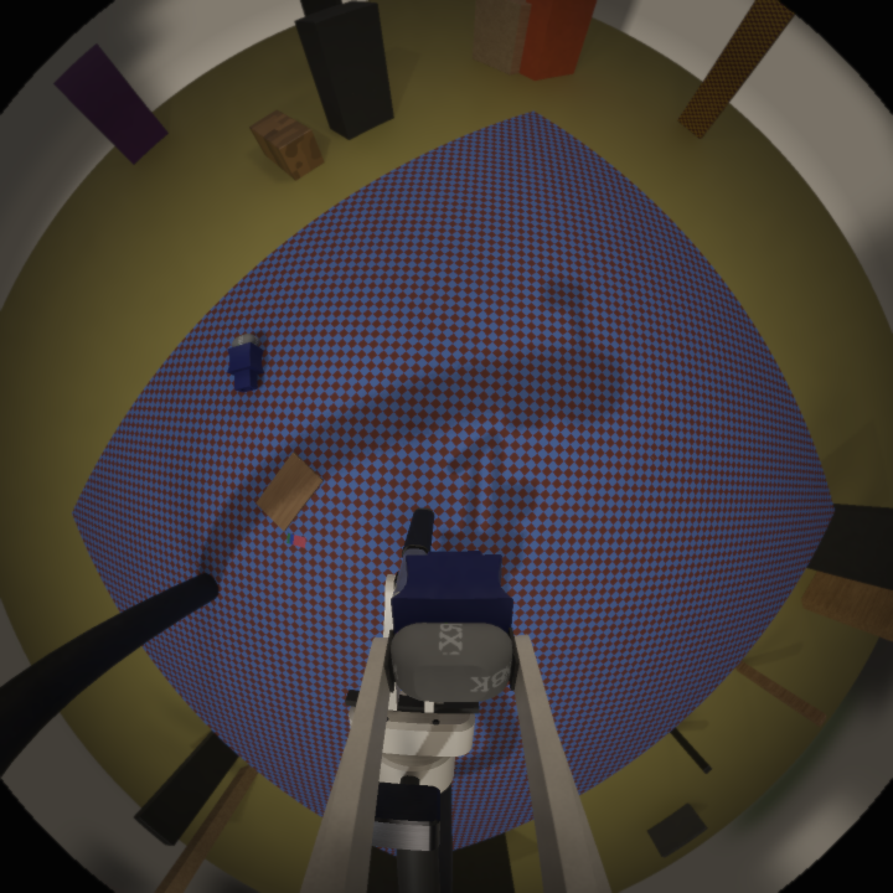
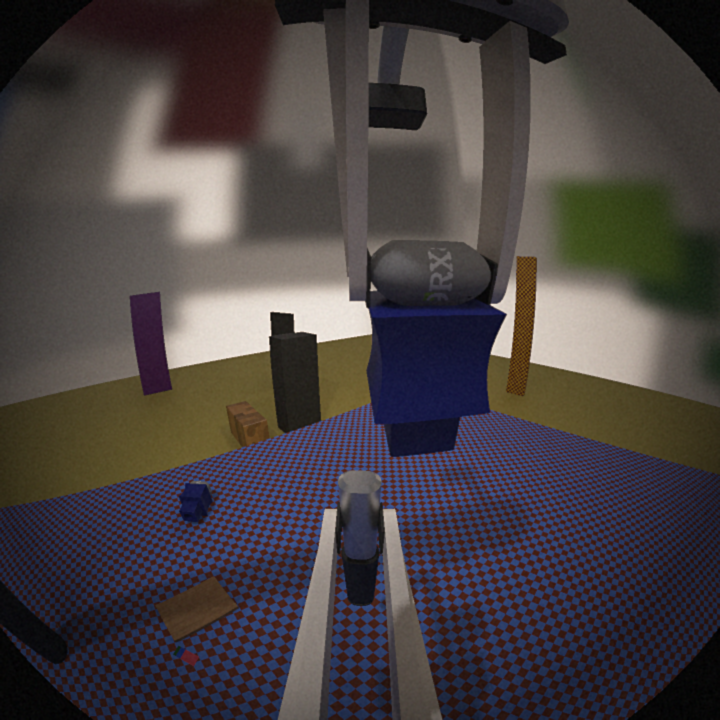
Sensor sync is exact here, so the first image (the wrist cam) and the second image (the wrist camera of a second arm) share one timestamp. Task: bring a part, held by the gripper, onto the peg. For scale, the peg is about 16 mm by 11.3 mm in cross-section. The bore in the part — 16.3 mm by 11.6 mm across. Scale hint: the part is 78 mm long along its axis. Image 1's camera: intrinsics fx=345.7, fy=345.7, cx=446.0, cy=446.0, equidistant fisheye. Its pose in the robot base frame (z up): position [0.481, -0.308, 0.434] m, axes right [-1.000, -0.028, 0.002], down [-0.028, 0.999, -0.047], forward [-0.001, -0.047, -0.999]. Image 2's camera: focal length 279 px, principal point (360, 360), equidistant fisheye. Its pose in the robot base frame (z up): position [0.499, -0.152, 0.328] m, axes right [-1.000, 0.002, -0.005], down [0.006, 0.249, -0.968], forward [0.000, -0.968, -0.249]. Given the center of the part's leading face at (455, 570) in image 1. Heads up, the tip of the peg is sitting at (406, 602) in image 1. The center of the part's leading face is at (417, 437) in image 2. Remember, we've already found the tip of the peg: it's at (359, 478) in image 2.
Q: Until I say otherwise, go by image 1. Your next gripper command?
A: Tilt the part's tail end 2.1° to the right, pivoting on its leading end. Twist it 5.2° clockwise, as seen from its tail end. Move the part 23.3 mm to the left and 22.9 mm further from the camera. Then push it straight on.
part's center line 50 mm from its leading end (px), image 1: (452, 631)
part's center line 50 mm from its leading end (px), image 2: (425, 322)
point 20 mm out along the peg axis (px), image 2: (359, 436)
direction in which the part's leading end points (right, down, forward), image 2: [0.04, 0.91, 0.41]
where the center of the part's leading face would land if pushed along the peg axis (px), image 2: (417, 439)
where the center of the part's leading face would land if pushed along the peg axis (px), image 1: (455, 569)
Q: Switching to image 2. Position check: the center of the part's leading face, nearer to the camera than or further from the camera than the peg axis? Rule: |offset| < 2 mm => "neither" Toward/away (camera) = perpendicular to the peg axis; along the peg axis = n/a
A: further
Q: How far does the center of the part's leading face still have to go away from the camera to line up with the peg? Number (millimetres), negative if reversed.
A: -24.7
